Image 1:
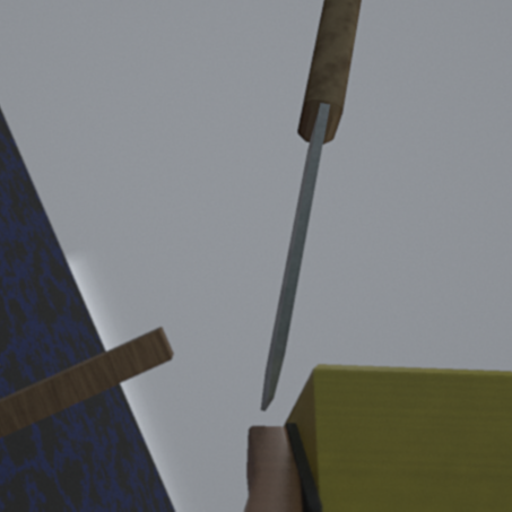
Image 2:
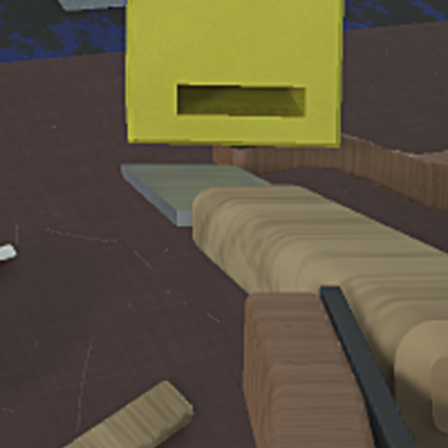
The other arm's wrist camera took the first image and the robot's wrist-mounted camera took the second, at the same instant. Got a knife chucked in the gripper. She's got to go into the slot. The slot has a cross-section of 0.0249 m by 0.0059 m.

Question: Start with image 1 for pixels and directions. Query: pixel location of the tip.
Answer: [266, 404]
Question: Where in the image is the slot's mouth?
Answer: [347, 397]
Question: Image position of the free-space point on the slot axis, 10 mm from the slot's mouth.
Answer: [342, 341]
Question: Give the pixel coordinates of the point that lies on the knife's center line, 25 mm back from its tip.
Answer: [289, 282]
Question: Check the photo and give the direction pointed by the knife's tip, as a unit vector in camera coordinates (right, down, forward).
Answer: [-0.22, 0.87, -0.43]
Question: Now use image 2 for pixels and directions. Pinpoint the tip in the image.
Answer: [172, 167]
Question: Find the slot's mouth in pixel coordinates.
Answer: [241, 100]
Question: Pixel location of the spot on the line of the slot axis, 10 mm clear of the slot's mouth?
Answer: [247, 114]
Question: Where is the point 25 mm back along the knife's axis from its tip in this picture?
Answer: [198, 183]
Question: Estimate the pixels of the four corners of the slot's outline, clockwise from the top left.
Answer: [177, 84], [306, 87], [305, 117], [176, 114]
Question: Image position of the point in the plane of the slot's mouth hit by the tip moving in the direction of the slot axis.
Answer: [172, 165]
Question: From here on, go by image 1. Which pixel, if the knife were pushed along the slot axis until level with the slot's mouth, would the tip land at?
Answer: [266, 412]
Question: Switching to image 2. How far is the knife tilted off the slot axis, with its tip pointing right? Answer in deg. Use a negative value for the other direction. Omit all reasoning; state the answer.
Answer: -10
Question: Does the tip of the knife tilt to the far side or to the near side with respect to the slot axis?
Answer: Far side
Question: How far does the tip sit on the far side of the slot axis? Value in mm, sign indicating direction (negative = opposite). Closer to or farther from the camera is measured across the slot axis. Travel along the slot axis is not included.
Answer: 8.1
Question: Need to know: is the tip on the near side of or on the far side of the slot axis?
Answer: Far side
